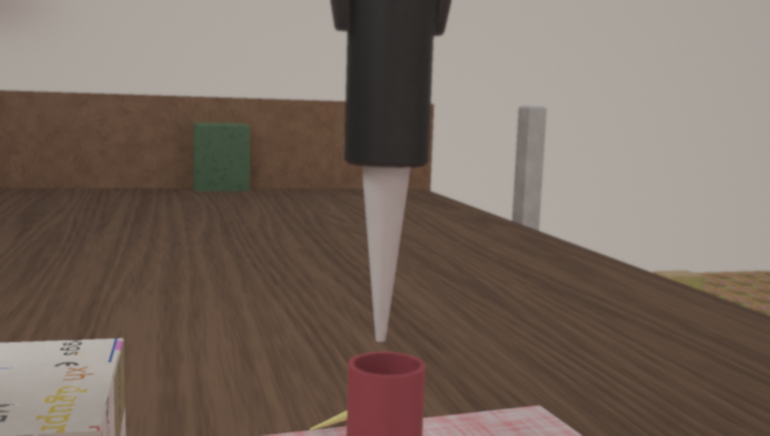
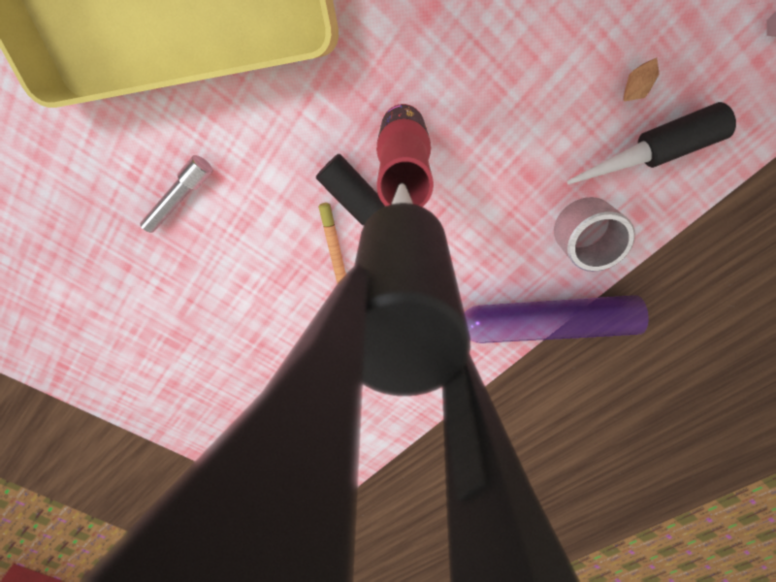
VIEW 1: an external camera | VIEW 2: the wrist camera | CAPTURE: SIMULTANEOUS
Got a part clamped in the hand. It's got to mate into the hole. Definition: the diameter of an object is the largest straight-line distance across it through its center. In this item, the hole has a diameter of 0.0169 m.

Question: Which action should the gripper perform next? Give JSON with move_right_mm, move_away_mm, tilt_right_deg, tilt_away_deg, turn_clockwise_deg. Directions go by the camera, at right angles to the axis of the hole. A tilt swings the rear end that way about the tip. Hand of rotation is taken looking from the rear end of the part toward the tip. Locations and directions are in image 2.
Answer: {"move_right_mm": 1.0, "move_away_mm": 1.5, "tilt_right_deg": 0, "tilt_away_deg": 0, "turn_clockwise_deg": 0}
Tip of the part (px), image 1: (380, 340)
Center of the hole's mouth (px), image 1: (386, 363)
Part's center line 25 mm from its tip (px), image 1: (383, 242)
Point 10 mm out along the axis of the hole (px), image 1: (388, 325)
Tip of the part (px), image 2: (402, 187)
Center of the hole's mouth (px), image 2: (405, 186)
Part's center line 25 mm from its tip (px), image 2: (402, 214)
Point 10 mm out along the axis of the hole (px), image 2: (405, 195)
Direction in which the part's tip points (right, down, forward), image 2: [0.02, -0.51, 0.86]
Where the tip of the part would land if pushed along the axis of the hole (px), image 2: (401, 182)
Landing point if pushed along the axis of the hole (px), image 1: (379, 363)
